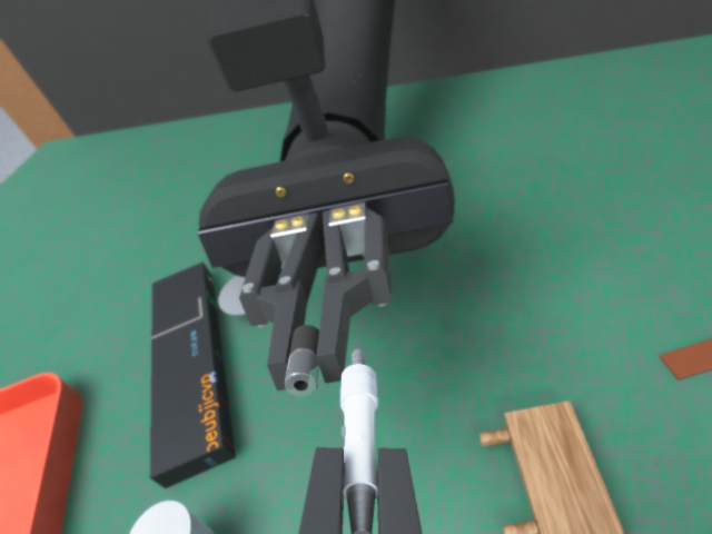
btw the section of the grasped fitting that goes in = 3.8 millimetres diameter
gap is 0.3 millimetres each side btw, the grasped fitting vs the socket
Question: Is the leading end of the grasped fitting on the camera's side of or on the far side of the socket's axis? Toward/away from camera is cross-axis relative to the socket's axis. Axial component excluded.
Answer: Camera's side
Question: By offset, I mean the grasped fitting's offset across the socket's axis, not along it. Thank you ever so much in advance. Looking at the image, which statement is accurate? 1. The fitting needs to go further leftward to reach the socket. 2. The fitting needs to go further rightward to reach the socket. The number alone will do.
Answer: 1
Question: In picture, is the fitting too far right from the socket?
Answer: Yes
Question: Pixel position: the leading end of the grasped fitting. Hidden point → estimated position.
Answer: (358, 353)
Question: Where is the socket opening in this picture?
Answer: (300, 385)
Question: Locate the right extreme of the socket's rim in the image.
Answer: (307, 386)
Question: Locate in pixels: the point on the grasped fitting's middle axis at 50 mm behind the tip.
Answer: (361, 518)
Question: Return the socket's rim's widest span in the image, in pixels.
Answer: 14 px
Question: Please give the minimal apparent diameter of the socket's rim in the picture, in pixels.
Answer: 10 px
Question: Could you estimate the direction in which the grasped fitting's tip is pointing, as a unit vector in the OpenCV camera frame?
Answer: [-0.01, -0.51, 0.86]
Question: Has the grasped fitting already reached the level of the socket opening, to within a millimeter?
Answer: Yes
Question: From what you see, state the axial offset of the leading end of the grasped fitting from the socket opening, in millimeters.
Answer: 0 mm
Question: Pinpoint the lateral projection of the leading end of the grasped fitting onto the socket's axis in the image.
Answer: (300, 386)
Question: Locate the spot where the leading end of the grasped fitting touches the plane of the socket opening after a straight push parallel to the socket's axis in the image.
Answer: (358, 352)
